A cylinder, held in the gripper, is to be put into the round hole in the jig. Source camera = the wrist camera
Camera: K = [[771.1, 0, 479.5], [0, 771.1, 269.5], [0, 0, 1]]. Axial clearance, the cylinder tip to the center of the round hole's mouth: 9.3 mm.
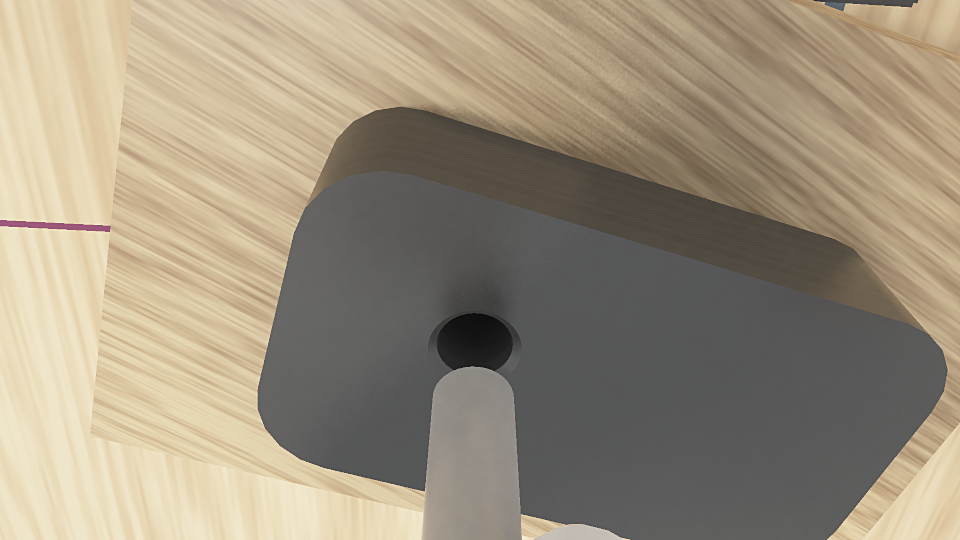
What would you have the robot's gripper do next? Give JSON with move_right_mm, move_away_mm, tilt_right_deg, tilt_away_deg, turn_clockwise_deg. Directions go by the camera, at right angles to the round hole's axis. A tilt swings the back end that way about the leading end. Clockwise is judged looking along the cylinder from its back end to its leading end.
{"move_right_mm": 0.1, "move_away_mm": 0.1, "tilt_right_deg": 0, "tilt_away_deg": 0, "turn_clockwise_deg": 0}
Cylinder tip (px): (473, 399)
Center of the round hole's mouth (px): (474, 350)
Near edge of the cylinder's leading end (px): (473, 366)
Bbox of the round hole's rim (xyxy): [436, 318, 513, 380]
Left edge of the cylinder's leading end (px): (432, 398)
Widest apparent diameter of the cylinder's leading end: 81 px
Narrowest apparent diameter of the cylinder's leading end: 63 px
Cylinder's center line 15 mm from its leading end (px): (472, 503)
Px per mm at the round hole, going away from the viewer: 6.7
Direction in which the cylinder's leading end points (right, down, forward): [0.00, -0.50, 0.87]
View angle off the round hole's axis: 36 deg
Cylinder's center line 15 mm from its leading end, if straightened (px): (472, 503)
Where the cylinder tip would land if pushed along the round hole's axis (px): (473, 349)
